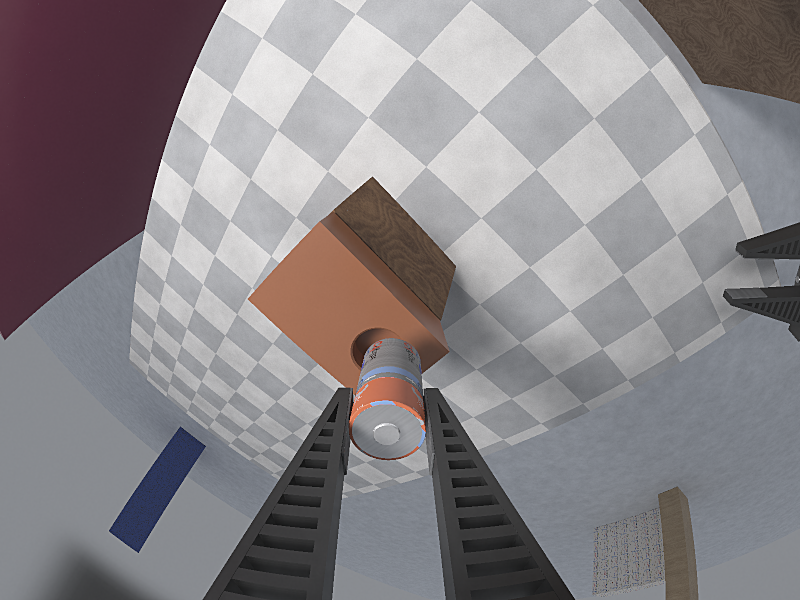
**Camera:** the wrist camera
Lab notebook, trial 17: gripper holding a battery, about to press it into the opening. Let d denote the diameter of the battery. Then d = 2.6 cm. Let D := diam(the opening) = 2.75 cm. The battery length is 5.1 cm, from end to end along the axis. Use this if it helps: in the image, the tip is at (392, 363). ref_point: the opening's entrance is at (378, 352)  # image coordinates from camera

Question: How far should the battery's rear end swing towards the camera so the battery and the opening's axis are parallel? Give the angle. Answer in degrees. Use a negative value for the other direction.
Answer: -2
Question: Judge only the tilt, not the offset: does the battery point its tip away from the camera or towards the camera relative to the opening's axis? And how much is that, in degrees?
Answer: away, 2 degrees
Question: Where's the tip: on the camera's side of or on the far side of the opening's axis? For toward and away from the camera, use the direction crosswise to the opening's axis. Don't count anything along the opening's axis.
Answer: camera's side
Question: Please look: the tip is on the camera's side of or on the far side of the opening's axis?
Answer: camera's side
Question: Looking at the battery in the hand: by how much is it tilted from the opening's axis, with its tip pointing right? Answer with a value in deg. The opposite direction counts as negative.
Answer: 2
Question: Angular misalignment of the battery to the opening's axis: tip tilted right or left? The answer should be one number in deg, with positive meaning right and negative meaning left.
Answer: 2
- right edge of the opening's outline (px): (404, 353)
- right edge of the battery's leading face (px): (420, 365)
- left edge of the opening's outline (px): (352, 352)
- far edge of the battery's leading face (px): (391, 388)
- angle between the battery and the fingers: 6 degrees
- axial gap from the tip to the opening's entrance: 26.8 mm
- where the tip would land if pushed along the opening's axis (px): (391, 338)
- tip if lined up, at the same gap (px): (376, 380)
